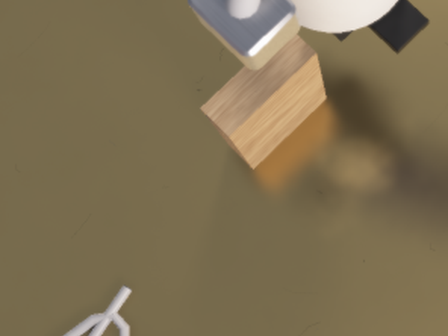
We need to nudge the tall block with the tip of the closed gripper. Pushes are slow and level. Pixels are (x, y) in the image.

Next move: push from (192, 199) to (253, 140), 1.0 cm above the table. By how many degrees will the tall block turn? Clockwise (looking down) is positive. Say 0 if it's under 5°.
0
